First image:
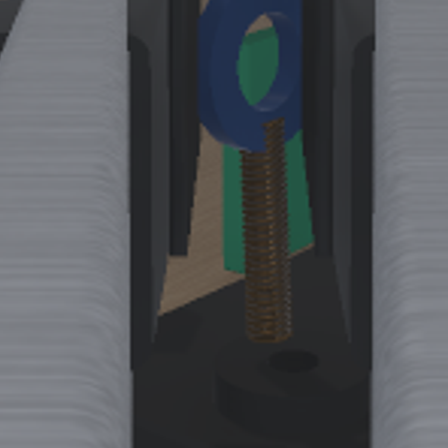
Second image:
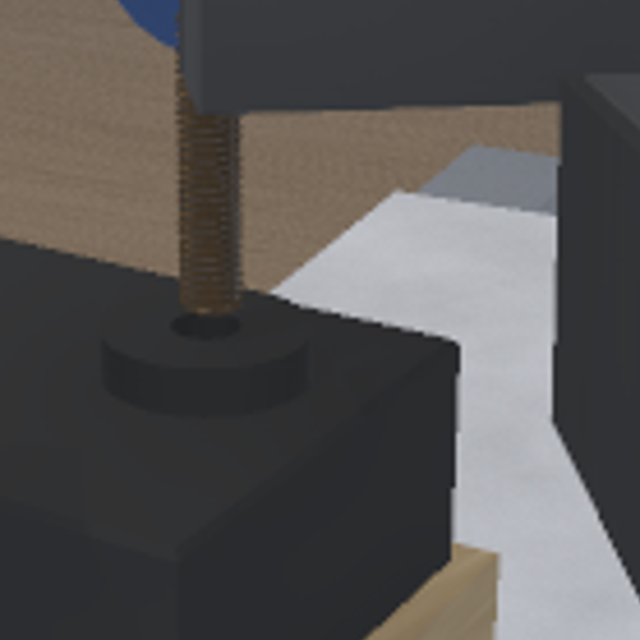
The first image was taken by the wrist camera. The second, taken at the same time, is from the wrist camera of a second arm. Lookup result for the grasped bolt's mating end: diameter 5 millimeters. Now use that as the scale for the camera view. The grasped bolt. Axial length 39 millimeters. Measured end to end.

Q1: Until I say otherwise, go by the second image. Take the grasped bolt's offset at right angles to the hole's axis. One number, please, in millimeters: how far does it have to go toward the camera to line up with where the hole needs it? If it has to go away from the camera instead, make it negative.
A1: -2.4 mm
